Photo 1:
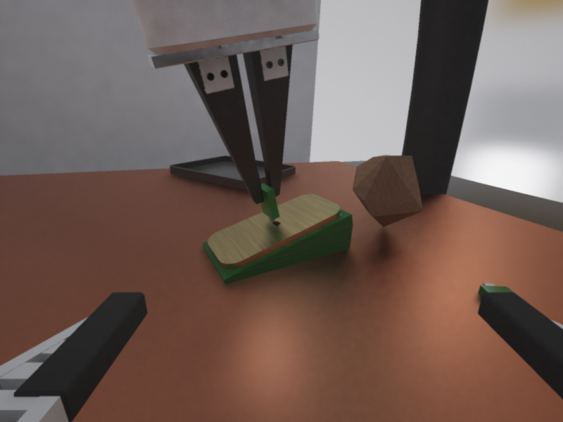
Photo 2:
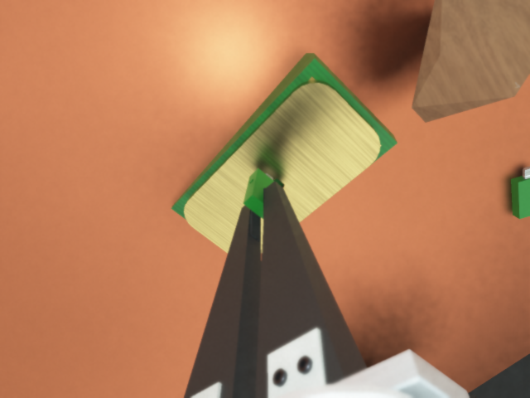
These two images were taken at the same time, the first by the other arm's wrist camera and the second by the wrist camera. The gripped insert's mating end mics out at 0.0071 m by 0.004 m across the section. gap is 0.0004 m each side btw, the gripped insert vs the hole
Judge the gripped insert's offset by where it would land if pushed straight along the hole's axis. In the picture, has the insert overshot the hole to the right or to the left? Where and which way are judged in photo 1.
It has overshot to the left.
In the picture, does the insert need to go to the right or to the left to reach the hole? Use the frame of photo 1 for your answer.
It needs to go to the right.
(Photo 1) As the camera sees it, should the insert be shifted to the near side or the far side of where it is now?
the near side
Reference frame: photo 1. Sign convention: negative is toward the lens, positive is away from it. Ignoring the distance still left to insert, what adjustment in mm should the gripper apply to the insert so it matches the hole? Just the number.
-5.8
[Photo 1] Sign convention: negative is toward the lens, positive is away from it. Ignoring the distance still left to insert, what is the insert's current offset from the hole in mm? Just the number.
5.8
